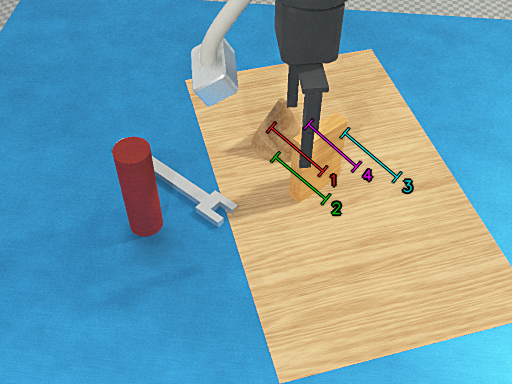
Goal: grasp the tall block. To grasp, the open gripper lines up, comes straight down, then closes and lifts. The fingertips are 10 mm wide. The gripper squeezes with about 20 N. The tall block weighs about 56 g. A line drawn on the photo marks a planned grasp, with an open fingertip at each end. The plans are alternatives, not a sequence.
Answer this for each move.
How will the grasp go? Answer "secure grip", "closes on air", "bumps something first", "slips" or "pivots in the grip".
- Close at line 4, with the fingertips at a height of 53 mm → secure grip
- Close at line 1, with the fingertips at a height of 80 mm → secure grip
